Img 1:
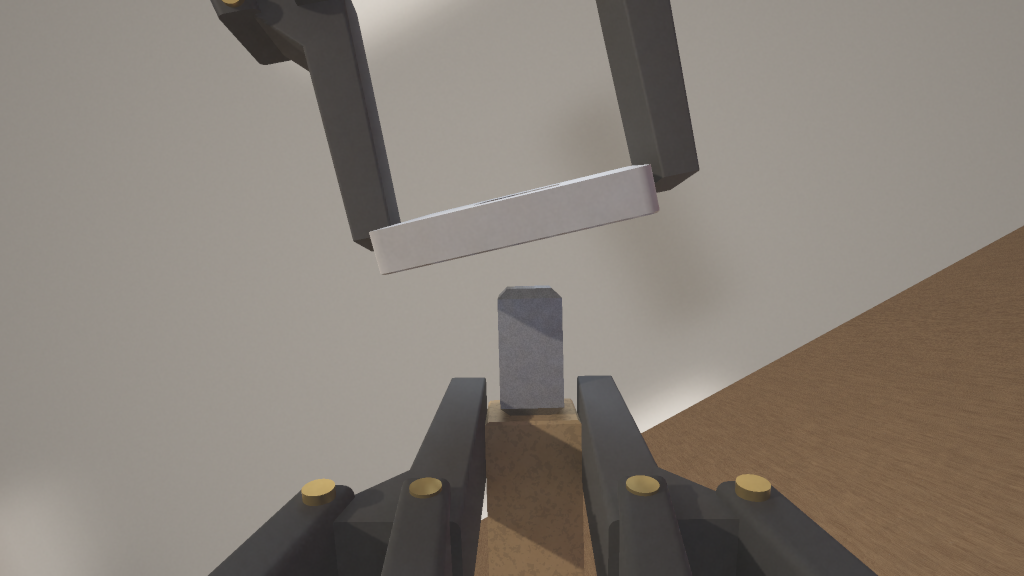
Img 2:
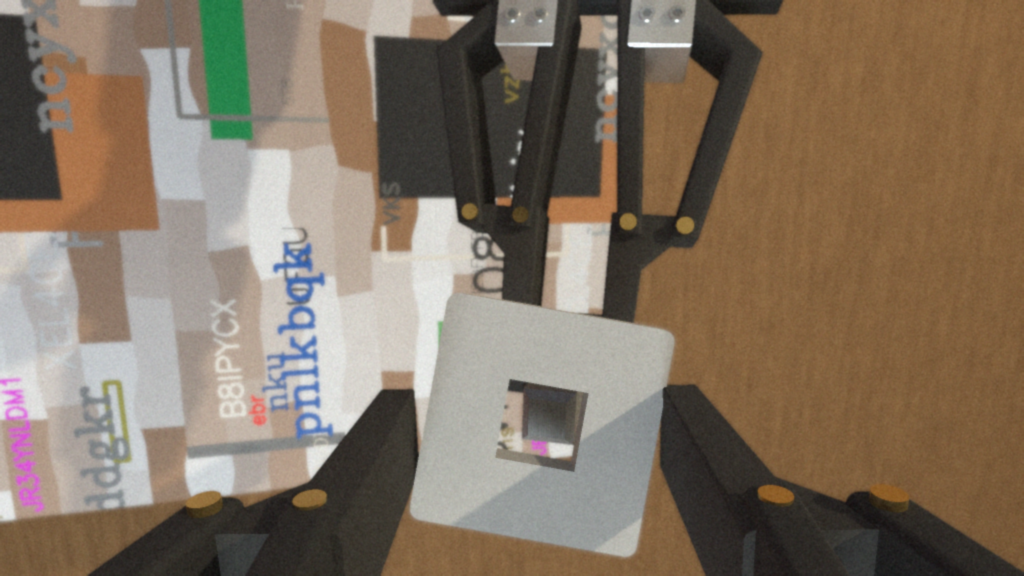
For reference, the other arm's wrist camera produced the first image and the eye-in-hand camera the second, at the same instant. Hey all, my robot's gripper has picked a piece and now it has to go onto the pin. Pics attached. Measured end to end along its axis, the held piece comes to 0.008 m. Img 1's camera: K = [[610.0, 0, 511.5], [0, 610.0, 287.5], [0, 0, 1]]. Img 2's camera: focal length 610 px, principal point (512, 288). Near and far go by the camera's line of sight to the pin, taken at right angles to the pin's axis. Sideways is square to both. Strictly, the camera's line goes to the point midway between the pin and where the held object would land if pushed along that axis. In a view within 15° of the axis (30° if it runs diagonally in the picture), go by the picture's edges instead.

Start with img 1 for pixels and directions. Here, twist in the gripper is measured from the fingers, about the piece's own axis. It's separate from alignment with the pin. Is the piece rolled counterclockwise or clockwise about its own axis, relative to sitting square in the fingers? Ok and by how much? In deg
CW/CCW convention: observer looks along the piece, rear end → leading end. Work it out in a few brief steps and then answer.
Across its leading end, its midline runs from (415, 257) to (646, 203)
Square in the fingers, that would run from (411, 260) to (641, 203)
So it's rolled about 12° clockwise
Answer: Clockwise, 12°

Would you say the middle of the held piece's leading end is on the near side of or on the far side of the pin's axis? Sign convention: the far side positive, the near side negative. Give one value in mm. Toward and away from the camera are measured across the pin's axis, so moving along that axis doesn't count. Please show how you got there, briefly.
Img 1: leading end at (527, 231), pin at (528, 287)
Img 2: leading end at (540, 417), pin at (547, 419)
Let g be the gap along the axis, d the offset away from img 1's camera, and s the offset to the right in img 1
s ≈ 0.0 mm
In img 1 it looks 11.6 mm out along the axis: 1.0 g + 0.06 d = 11.6
In img 2 it looks 0.3 mm out along the axis: 0.35 g + 0.87 d + 0.34 s = 0.3
Solving: g = 11.9 mm, d = -4.4 mm
Answer: -4.4

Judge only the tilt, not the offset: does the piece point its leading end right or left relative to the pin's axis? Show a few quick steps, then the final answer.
Leading end at (527, 231)
10 mm back along its center line: (516, 184)
If it were straight, that would be at (526, 183)
The difference has a component of 10.0 px left
At about 4.84 px/mm, that's 10.0 / 4.84 = 2.1 mm
Its rear end leans asin(2.1 / 10) = 12° that way, so its leading end points right
Answer: Right

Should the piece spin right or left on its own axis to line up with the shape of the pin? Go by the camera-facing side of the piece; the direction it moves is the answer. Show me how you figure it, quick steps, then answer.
Across its leading end, its midline runs from (415, 257) to (646, 203)
Matched to the pin, that would run from (412, 259) to (644, 203)
So it's rolled about 7° left
Answer: Right

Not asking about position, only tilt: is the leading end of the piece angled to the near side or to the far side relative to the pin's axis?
Far side

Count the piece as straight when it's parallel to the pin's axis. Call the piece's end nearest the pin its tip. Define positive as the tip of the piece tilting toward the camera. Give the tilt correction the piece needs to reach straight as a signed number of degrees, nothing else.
6

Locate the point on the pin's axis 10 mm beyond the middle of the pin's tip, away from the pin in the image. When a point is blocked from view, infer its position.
(527, 240)

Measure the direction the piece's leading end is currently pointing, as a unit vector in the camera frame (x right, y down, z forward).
[0.23, 0.96, 0.16]

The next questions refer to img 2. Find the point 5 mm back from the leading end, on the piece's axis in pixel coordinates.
(541, 422)

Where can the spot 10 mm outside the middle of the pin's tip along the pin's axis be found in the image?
(540, 432)

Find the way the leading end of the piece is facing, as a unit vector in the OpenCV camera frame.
[0.00, -0.02, 1.00]

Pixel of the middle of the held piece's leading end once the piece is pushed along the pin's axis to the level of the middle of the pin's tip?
(548, 402)

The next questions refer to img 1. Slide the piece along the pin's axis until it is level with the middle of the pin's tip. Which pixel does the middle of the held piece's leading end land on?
(528, 288)

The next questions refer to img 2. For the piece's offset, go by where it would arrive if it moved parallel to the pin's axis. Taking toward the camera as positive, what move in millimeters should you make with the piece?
-4.1 mm

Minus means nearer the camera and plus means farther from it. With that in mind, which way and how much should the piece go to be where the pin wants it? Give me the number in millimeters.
+4.1 mm
